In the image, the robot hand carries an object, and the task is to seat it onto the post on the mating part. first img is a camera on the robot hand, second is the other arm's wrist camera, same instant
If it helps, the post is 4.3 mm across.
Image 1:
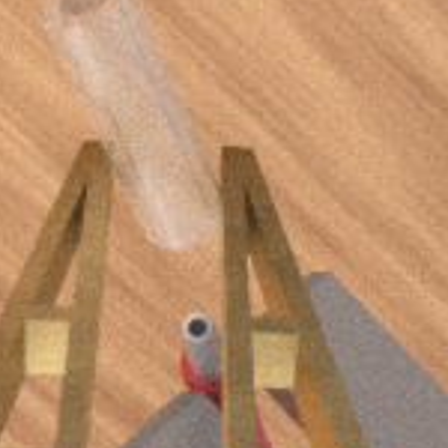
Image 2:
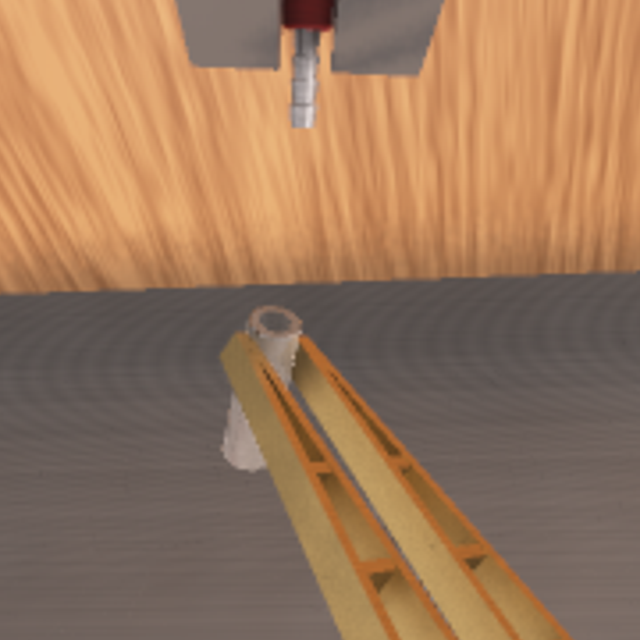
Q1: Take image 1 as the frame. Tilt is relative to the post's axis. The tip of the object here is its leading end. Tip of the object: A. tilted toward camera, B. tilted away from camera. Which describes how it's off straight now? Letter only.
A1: A
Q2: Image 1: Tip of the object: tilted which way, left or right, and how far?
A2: 4° to the right
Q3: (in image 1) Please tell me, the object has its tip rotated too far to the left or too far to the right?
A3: Too far to the right.
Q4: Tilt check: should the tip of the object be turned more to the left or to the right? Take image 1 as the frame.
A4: left
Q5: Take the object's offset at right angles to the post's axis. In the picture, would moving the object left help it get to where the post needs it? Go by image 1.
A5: Yes
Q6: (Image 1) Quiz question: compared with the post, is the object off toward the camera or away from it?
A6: Away from it
